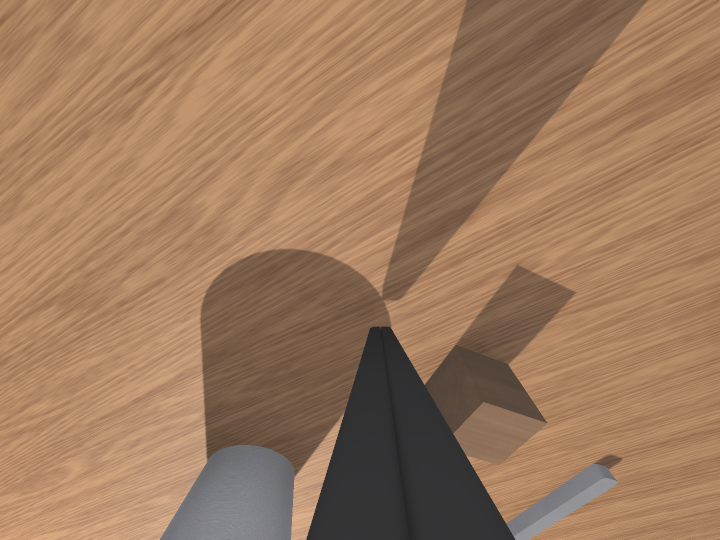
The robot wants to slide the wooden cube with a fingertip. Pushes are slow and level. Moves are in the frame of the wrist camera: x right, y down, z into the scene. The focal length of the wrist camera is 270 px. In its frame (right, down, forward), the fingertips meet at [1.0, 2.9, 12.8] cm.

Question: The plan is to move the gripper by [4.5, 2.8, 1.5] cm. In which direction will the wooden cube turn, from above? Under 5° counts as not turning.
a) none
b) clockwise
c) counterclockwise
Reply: b
